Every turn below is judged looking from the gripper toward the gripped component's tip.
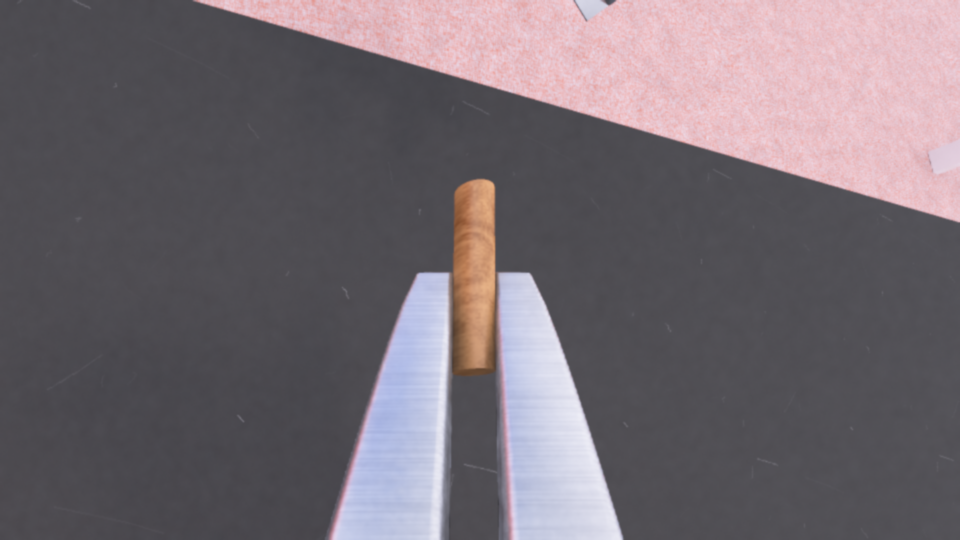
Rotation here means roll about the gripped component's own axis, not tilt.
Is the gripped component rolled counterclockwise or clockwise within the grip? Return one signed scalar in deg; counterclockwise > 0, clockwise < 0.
-25
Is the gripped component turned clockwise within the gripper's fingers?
Yes
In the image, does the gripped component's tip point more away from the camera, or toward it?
Away
